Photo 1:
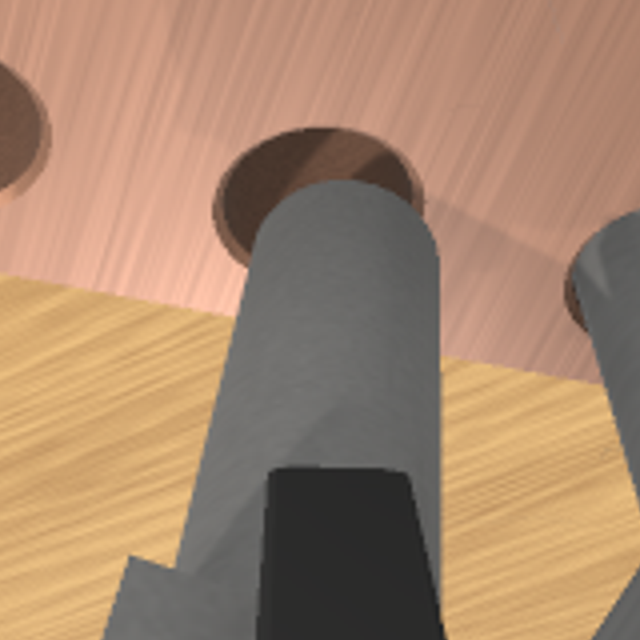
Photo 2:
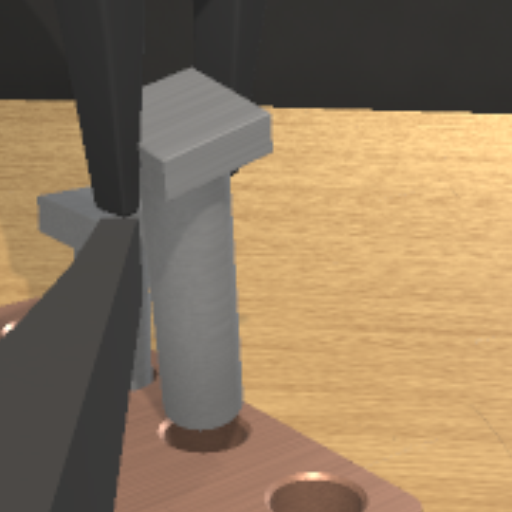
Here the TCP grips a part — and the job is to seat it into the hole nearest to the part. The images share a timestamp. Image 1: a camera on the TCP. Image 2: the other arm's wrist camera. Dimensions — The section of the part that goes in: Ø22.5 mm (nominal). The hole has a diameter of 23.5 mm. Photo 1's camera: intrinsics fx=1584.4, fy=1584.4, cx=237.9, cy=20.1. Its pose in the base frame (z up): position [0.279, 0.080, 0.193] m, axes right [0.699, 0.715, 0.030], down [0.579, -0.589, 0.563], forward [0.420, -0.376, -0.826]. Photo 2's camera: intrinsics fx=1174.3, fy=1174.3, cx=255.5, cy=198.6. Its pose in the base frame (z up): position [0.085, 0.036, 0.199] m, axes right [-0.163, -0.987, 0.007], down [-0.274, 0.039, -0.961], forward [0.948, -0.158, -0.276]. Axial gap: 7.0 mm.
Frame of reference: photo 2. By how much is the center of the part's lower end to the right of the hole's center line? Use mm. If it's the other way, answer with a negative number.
-0.4

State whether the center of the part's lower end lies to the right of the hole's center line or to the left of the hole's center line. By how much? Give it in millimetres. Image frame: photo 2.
Left, 0.4 mm

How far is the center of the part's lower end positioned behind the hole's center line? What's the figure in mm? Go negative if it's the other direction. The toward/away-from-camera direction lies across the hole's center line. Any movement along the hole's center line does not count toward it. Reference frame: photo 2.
+4.0

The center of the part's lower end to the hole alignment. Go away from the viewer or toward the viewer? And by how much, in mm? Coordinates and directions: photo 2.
Toward, 4.0 mm

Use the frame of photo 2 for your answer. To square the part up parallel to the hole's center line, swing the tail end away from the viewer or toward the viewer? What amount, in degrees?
Away, 18°

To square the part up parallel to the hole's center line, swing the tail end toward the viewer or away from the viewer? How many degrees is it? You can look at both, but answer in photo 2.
Away, 18°

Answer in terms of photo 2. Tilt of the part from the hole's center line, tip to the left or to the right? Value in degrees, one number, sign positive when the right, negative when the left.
+3

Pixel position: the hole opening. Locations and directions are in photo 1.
(318, 209)

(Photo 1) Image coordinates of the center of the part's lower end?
(345, 266)

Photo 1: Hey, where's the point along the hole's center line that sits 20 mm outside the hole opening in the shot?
(331, 327)

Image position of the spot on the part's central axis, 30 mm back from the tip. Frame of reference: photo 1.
(329, 399)

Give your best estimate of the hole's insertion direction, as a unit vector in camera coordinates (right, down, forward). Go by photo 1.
[-0.03, -0.56, 0.83]

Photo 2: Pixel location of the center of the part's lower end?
(203, 401)

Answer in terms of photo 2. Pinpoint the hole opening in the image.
(204, 430)

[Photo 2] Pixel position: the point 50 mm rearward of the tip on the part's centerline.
(191, 259)

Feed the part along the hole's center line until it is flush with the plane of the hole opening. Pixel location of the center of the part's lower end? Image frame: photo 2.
(203, 423)

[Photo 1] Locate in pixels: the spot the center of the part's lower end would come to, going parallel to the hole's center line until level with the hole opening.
(340, 227)
